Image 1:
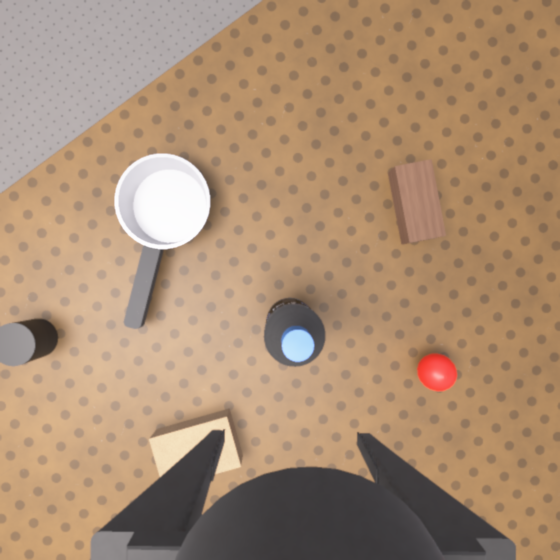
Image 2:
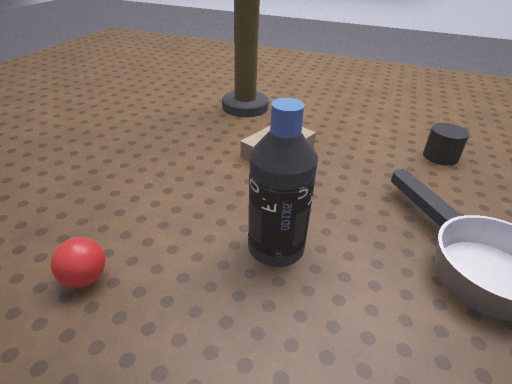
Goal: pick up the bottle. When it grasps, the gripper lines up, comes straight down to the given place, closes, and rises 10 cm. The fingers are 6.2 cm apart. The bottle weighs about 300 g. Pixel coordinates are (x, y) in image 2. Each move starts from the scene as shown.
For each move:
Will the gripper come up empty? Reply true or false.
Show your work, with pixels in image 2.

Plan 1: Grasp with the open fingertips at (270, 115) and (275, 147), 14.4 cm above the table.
Way in: clear.
The fingers overlap it by 2.4 cm from their tips.
They meet a corner or a slope.
That's too steep for friction to hold.
Answer: true

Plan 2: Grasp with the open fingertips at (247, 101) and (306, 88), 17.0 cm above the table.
Way in: clear.
Between the pads: nothing. They close 0.3 cm short of it.
Answer: true
